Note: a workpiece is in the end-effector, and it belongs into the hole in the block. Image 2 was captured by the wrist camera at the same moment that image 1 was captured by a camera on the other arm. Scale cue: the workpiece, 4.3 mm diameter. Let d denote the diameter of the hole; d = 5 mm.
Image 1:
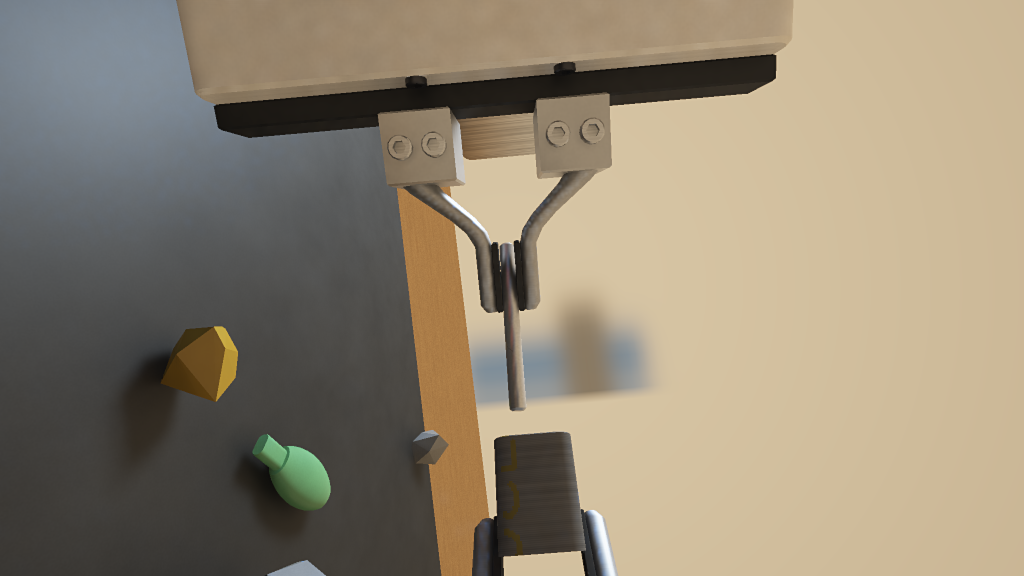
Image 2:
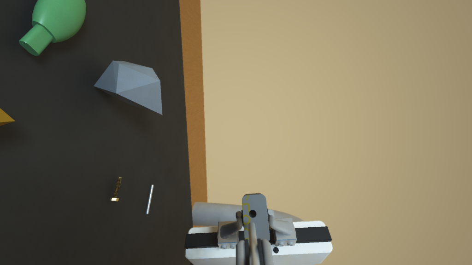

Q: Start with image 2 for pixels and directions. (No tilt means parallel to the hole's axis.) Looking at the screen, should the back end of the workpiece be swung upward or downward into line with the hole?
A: upward
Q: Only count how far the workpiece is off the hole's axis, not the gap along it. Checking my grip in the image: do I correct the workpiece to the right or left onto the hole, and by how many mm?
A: Right, 1 mm
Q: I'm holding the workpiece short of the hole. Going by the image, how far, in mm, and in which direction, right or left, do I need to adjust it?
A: 1 mm, right
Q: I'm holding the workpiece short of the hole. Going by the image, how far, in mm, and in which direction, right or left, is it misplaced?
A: 1 mm, left
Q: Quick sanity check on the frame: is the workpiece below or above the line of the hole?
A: Below
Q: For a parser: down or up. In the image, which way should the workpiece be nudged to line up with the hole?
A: up
